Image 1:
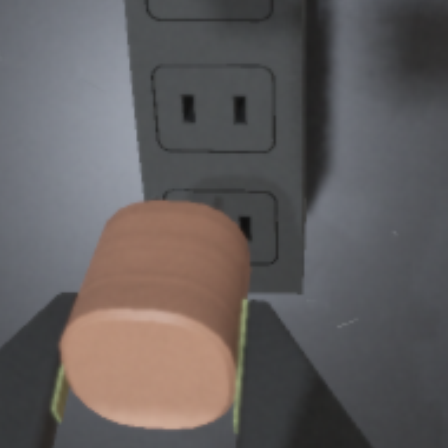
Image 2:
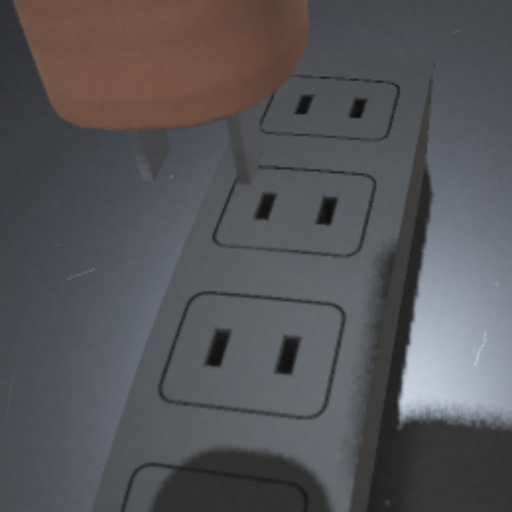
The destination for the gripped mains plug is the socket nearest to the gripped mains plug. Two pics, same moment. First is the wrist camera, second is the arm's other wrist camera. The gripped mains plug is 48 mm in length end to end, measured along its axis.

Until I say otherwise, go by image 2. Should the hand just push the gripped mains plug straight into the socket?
Yes. It's lined up and straight, so slide it straight in.
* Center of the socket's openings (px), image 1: (214, 109)
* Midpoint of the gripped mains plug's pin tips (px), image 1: (188, 208)
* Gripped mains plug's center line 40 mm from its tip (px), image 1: (154, 344)
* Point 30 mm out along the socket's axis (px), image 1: (196, 174)
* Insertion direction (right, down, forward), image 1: [-0.01, -0.44, 0.90]
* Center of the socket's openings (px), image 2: (252, 351)
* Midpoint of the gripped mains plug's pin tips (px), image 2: (203, 168)
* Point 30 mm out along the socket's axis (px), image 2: (221, 232)
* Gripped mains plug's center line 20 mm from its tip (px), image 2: (173, 34)
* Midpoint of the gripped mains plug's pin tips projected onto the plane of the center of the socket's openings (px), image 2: (251, 352)
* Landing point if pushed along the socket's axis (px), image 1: (214, 111)
